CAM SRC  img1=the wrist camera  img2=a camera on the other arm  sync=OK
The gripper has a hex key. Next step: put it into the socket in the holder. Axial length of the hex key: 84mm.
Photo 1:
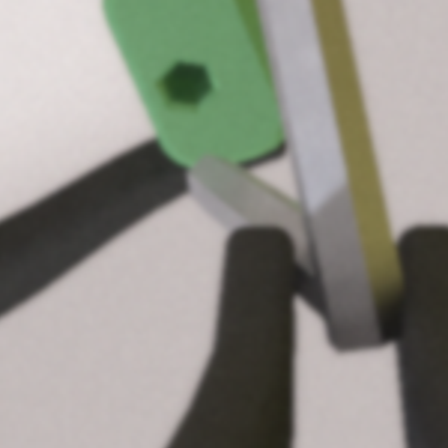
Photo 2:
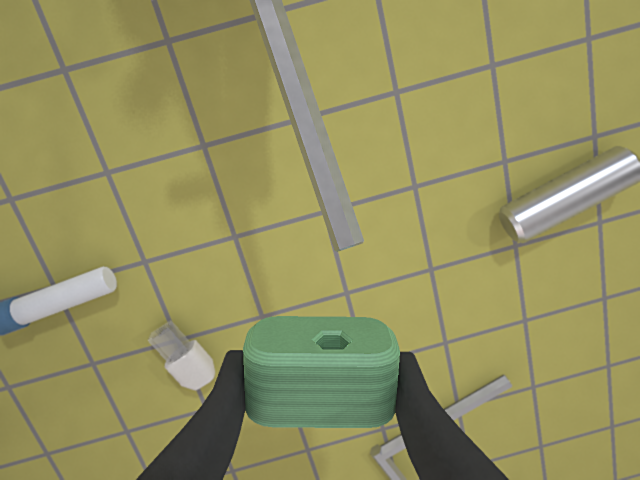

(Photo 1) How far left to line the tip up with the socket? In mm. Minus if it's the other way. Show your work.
Tip at [211, 179], socket at [187, 86]
Gap along the axis ≈ 22.7 mm
Pushed straight in, it lands at [216, 98]
Its miss has a component of 30.4 px right
Scale that way ≈ 6.48 px/mm
Offset = 30.4 / 6.48 = 4.7 mm
So: 4.7
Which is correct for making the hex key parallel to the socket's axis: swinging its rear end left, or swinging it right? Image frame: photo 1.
left
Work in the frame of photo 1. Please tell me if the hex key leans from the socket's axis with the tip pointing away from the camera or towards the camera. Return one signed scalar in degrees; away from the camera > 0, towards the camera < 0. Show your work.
Tip at [211, 179]
50 mm back along its center line: [286, 235]
If it were straight, that would be at [194, 443]
The difference has a component of 176.3 px towards the camera
At about 8.02 px/mm, that's 176.3 / 8.02 = 22.0 mm
Its rear end leans asin(22.0 / 50) = 26° that way, so its tip points away from the camera
So: 26
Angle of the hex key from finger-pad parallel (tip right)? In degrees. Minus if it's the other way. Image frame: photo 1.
-13
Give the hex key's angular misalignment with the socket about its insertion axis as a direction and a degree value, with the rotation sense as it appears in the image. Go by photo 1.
clockwise 11 deg
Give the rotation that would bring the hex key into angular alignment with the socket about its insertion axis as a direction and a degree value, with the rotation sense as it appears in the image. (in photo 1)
anticlockwise 11 deg
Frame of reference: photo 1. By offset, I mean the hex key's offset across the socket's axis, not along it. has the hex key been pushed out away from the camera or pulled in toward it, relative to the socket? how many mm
pushed out away from the camera, 1.8 mm
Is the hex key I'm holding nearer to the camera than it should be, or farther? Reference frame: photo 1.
It's farther than it should be.
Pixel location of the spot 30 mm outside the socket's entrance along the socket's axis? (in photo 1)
[175, 195]
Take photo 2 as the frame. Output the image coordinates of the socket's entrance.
[332, 339]
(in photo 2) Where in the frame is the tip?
[349, 247]
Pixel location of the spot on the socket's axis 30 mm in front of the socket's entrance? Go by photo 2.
[335, 221]
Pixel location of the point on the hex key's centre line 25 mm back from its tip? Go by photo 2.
[316, 148]
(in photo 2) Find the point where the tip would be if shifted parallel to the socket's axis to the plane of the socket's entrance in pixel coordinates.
[346, 332]
